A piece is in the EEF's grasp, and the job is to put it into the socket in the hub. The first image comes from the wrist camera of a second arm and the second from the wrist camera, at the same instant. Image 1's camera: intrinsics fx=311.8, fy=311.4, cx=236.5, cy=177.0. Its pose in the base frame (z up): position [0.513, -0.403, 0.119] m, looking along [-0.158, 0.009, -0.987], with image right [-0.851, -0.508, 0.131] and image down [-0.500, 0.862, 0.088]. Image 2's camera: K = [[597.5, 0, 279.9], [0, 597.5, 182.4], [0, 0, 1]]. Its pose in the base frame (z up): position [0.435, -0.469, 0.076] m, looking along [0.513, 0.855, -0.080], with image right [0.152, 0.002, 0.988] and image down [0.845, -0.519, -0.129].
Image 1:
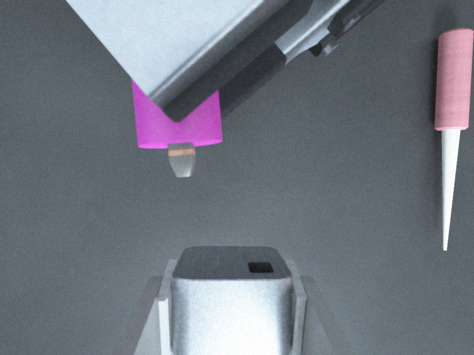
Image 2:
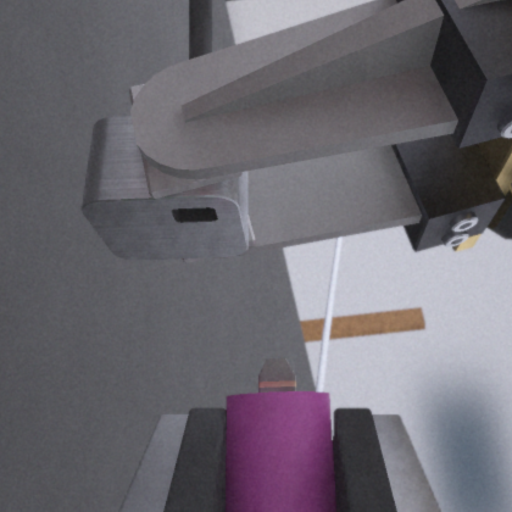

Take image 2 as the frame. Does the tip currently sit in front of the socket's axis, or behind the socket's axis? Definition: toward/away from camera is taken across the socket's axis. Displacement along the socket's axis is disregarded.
Behind
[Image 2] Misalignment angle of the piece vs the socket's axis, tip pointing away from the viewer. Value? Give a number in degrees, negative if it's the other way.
-5
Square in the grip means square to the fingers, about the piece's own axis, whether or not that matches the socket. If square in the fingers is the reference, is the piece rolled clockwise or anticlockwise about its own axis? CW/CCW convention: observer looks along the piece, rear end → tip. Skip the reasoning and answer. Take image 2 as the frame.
Anticlockwise
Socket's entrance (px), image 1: x=260, y=267
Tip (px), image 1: x=184, y=176
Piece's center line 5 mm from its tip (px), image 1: x=181, y=148
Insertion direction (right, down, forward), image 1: [-0.01, 1.00, 0.04]
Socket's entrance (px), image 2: x=194, y=215
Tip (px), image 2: x=276, y=359
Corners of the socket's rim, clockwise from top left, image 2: x=171, y=209, x=213, y=207, x=217, y=220, x=176, y=222
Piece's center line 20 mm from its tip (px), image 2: x=280, y=491
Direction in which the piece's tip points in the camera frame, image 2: [-0.03, -0.92, 0.40]
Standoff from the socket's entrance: 20.3 mm
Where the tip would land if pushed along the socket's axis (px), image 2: x=274, y=248
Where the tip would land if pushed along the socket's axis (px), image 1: x=183, y=289
